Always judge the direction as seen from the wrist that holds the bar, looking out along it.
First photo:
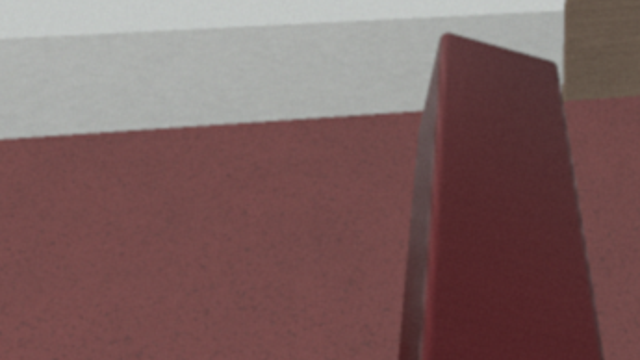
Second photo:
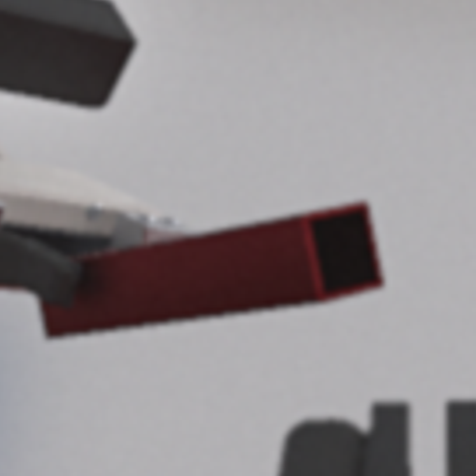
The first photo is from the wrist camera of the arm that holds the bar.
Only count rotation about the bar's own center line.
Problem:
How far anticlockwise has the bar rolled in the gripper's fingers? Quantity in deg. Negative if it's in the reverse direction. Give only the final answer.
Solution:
-16
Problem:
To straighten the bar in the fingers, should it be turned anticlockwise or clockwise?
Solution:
anticlockwise
